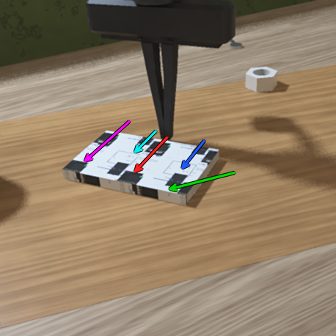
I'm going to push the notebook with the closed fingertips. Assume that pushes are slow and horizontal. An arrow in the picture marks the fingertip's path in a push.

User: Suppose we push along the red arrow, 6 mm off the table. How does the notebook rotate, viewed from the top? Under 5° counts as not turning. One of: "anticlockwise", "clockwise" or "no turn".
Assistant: no turn
